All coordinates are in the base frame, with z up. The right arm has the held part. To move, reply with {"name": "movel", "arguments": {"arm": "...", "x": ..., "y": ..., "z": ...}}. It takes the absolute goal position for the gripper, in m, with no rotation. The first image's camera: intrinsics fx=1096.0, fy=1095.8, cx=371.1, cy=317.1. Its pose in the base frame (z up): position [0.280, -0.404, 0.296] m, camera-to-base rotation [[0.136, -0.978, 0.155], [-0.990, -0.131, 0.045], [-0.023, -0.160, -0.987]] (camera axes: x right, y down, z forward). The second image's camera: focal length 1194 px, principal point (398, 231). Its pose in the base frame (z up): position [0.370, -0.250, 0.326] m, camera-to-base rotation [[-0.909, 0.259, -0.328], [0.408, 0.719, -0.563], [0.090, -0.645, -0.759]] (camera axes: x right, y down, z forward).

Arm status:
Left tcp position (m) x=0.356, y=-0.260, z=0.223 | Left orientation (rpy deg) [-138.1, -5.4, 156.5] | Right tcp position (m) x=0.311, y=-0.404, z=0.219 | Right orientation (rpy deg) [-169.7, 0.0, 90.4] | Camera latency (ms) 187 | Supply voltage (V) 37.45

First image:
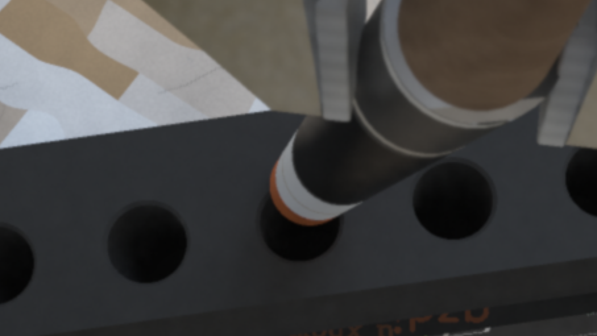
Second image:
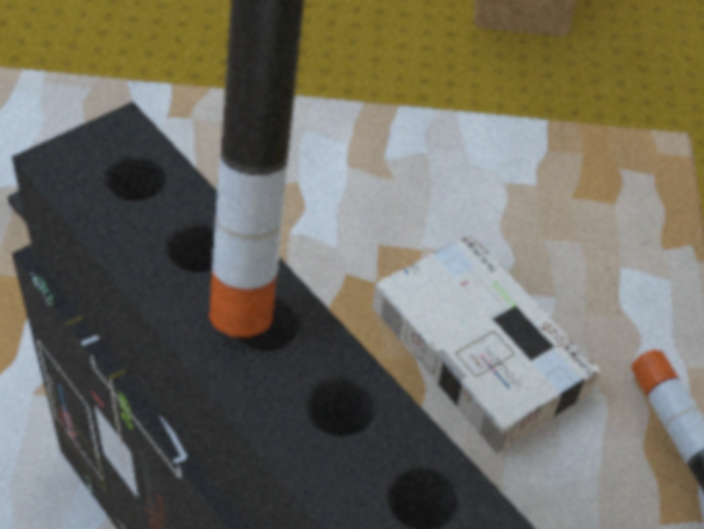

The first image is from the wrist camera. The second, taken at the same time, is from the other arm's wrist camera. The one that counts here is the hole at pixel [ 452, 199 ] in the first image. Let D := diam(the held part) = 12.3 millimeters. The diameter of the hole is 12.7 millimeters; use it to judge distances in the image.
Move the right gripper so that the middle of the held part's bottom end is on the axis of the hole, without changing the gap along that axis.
{"name": "movel", "arguments": {"arm": "right", "x": 0.312, "y": -0.426, "z": 0.219}}
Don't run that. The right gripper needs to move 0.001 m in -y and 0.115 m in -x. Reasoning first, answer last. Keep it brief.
Now at x=0.311, y=-0.404, z=0.219
Move by x=-0.115, y=-0.001, z=0.000
x: 0.311 - 0.115 = 0.196
y: -0.404 - 0.001 = -0.405
z: 0.219 + 0.000 = 0.219
Answer: {"name": "movel", "arguments": {"arm": "right", "x": 0.196, "y": -0.405, "z": 0.219}}
